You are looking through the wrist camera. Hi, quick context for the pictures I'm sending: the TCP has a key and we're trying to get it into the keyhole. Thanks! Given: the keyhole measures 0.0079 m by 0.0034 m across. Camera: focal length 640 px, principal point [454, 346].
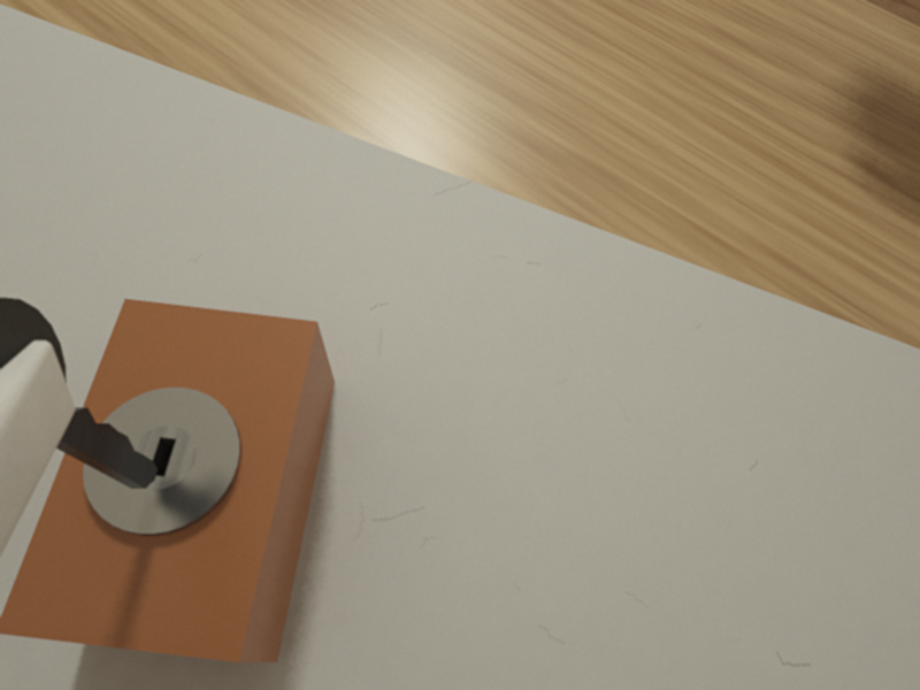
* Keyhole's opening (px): [162, 456]
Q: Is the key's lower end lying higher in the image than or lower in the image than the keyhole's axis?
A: Lower
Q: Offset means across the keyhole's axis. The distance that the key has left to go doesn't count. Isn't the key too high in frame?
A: No
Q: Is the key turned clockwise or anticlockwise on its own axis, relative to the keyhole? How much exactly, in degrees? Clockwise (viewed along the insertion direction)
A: Anticlockwise, 7°
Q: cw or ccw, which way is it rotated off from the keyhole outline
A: ccw
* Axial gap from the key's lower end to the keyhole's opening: 4.1 mm
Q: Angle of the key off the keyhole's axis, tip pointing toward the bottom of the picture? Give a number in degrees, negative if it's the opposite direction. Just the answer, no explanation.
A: 0
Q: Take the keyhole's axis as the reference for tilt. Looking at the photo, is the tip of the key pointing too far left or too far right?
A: It's pointing too far right.
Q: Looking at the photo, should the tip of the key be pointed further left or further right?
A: It should be pointed further left.
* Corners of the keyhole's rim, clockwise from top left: [160, 437], [176, 438], [164, 477], [147, 475]
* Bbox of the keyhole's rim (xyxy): [147, 437, 176, 477]
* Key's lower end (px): [149, 474]
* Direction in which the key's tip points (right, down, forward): [0.02, 0.45, 0.89]
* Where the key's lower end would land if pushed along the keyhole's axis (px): [157, 479]
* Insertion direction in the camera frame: [-0.05, 0.44, 0.90]
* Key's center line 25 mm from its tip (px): [79, 431]
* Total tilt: 4°
